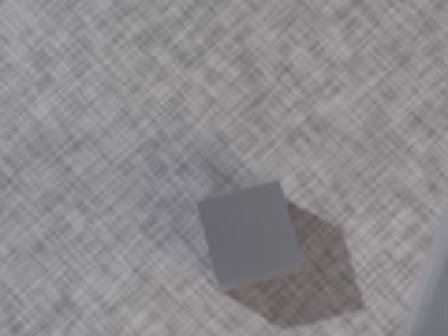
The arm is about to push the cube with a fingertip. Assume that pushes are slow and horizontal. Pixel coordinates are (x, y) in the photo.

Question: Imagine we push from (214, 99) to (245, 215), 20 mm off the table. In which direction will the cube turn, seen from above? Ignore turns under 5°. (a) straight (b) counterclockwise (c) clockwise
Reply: a

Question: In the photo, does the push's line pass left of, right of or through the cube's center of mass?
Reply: Through it

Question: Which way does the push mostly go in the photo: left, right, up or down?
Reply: down
